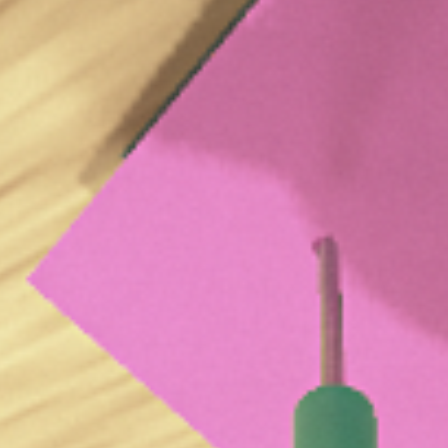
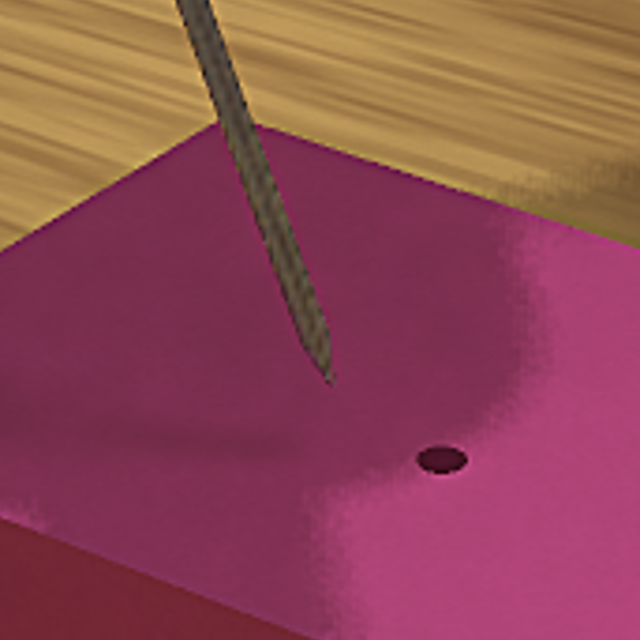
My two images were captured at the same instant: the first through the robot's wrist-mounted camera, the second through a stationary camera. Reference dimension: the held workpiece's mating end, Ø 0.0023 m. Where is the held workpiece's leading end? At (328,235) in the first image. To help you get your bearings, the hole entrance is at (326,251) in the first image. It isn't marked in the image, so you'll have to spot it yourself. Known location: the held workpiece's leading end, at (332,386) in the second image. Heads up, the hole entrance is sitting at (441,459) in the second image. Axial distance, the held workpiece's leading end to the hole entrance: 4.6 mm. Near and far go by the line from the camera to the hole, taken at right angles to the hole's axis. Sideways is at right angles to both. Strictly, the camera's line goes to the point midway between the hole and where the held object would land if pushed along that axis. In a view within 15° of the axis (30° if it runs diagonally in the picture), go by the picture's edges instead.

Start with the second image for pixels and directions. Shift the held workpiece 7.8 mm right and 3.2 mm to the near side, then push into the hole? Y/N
No. Tilt the held workpiece's back end 17.2° right and 30.5° to the near side, pivoting on its tip. Then make that move, and slide it straight in.
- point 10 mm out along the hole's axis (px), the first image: (284,309)
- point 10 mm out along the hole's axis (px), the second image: (437,342)
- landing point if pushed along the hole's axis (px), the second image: (336,439)
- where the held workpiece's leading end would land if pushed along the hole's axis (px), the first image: (348,209)
